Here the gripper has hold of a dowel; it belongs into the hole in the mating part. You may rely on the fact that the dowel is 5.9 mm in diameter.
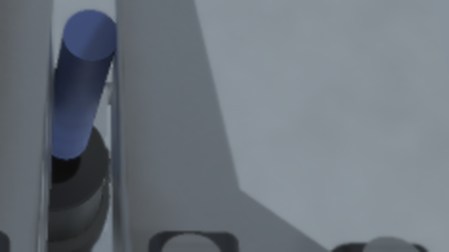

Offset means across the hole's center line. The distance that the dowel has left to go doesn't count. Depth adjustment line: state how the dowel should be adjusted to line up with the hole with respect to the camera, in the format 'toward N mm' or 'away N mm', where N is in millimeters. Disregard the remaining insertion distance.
away 1.0 mm
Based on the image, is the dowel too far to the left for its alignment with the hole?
No
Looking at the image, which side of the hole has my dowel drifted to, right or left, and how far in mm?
Right, 1.1 mm
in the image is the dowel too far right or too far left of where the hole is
too far right
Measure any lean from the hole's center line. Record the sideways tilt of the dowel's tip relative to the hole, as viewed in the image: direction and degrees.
Left, 3°
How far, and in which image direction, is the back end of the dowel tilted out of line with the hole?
3° to the right
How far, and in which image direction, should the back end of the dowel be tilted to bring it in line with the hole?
3° to the left
